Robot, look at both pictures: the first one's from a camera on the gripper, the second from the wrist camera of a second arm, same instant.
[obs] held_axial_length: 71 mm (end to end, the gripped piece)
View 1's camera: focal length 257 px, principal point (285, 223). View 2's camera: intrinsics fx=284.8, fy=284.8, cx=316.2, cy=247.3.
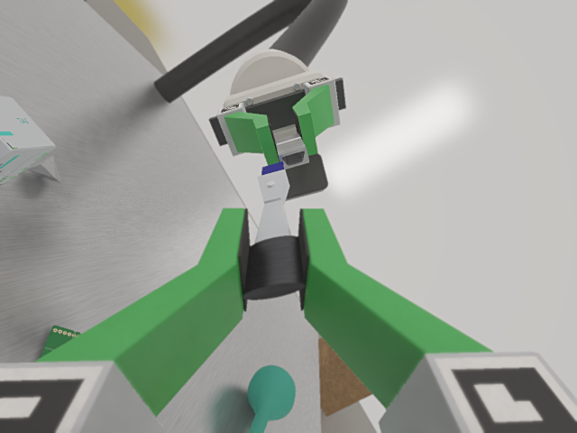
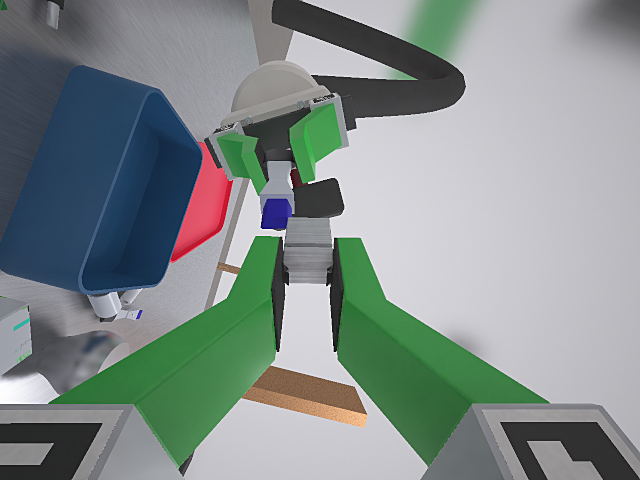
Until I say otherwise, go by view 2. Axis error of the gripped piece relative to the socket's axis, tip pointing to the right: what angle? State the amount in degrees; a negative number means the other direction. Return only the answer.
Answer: 4
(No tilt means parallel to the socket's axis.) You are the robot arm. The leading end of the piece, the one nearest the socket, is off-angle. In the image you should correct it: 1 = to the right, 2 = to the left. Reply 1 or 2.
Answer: 2
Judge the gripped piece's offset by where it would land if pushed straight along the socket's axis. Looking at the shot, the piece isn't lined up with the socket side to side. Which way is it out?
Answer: Left
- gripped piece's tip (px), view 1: (273, 168)
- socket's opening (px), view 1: (294, 159)
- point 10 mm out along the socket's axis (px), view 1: (297, 167)
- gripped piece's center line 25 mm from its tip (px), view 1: (273, 195)
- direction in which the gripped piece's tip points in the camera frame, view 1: [-0.04, -0.60, 0.80]
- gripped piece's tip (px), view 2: (276, 222)
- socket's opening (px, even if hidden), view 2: (308, 228)
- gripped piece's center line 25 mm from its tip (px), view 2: (278, 190)
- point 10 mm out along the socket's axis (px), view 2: (308, 213)
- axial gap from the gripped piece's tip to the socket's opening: 0.5 mm
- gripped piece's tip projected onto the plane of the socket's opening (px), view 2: (276, 223)
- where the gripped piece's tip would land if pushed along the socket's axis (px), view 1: (273, 167)
